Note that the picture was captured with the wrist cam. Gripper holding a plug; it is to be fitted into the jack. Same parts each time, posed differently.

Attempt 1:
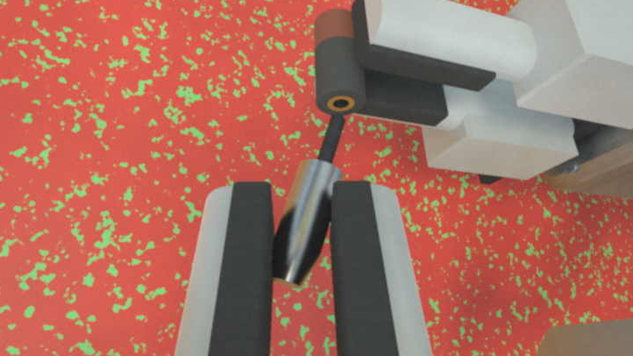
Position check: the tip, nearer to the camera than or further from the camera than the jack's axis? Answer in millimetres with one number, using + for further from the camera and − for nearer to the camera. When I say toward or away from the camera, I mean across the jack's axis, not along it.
-1.1
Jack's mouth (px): (340, 103)
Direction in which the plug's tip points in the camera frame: [0.29, -0.87, 0.41]

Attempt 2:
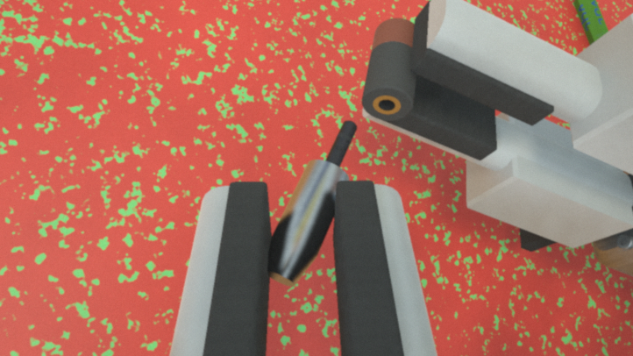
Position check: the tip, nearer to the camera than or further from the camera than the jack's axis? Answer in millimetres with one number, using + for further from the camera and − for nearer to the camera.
+2.2
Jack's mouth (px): (386, 105)
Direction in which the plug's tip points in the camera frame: [0.39, -0.80, 0.45]

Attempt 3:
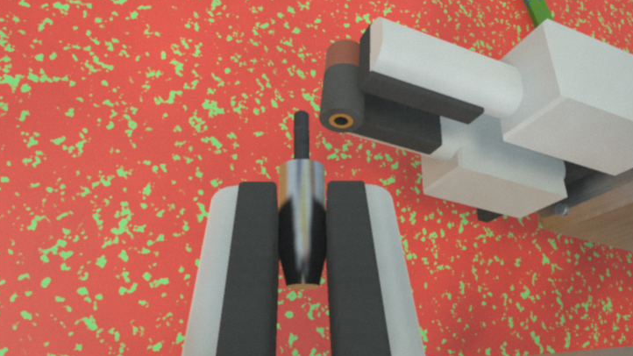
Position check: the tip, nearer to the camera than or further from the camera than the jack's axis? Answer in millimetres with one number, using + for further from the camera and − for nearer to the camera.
-13.4
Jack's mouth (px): (341, 120)
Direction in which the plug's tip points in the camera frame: [-0.02, -0.91, 0.42]
